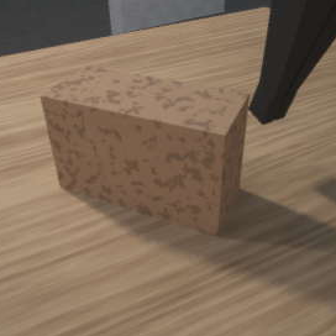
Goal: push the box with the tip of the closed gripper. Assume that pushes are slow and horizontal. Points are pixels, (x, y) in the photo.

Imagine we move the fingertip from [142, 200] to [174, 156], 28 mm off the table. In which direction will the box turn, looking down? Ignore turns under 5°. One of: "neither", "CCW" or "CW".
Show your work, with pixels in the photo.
In the photo, it goes mostly up.
The center of mass is at [145, 144].
The push's line passes right of the center of mass.
Pushing up, right of the center of mass, turns it counterclockwise.
Answer: CCW
